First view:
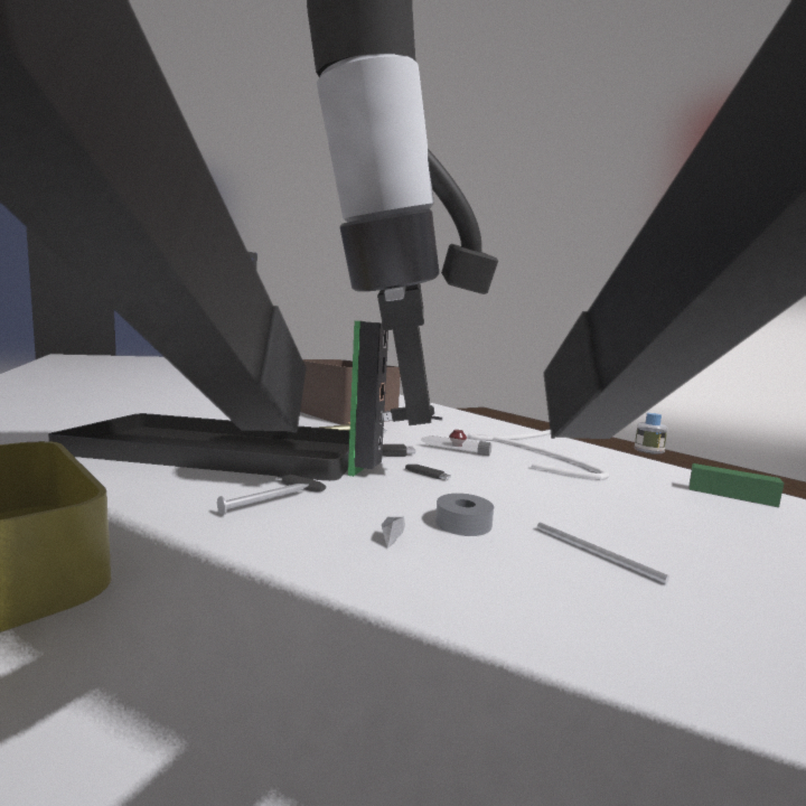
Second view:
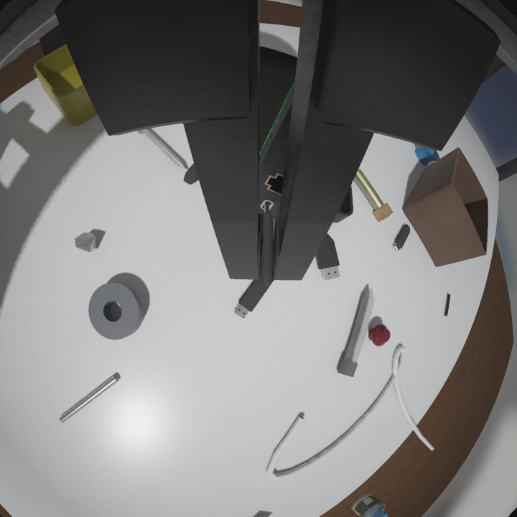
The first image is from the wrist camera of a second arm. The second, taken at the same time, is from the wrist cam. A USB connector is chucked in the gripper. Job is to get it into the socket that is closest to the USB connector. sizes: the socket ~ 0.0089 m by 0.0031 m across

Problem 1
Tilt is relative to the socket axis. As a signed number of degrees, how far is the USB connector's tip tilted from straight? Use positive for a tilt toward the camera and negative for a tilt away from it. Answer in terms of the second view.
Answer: -9°
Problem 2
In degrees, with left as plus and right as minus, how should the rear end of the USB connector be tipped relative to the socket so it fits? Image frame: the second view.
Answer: +13°
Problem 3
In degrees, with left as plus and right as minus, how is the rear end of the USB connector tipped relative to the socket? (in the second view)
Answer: -13°
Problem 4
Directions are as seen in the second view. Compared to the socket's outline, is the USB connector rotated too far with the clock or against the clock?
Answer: against
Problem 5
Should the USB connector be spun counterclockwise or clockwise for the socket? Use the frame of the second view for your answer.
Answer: Clockwise
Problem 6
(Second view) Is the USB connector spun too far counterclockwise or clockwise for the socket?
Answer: Counterclockwise
